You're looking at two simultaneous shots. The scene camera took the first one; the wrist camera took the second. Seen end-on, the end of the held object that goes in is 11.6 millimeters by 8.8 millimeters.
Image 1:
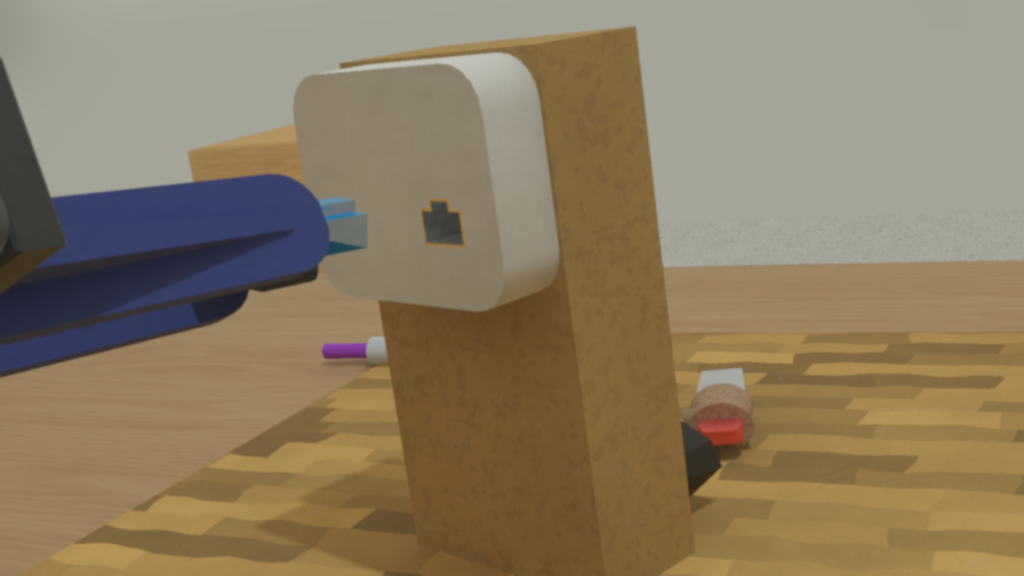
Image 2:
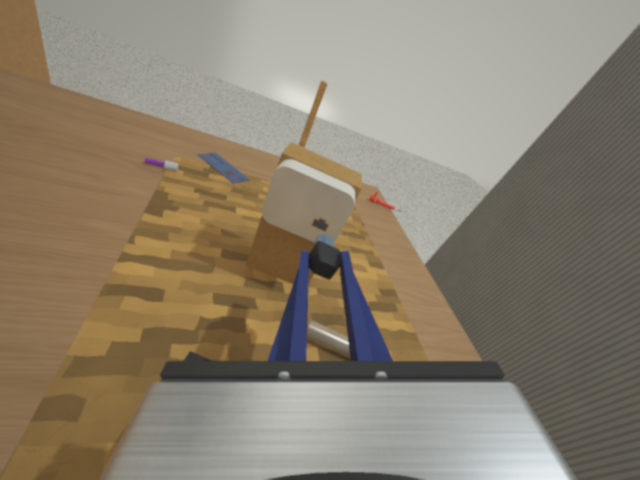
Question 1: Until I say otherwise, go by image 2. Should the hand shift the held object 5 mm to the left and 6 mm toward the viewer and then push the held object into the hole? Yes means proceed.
No. That move goes the wrong way. Tilt the held object's back end 8° to the left and 4° away from the viewer, pivoting on its tip. Roll it 7° anticlockwise, as seen from its back end. Shift the held object 5 mm to the left and 6 mm away from the viewer. Then push it straight in.
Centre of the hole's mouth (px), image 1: (442, 227)
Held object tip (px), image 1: (346, 226)
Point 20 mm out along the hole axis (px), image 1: (368, 249)
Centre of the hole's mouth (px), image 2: (320, 225)
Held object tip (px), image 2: (323, 240)
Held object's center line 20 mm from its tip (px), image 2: (324, 257)
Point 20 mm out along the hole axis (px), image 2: (316, 239)
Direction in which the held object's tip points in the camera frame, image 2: [0.00, -0.54, 0.84]
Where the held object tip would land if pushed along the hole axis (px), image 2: (328, 220)
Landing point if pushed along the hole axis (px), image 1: (450, 198)
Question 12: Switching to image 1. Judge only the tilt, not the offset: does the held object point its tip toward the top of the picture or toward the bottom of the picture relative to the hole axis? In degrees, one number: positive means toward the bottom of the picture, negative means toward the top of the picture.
4
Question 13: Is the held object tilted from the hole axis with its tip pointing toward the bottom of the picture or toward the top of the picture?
Down
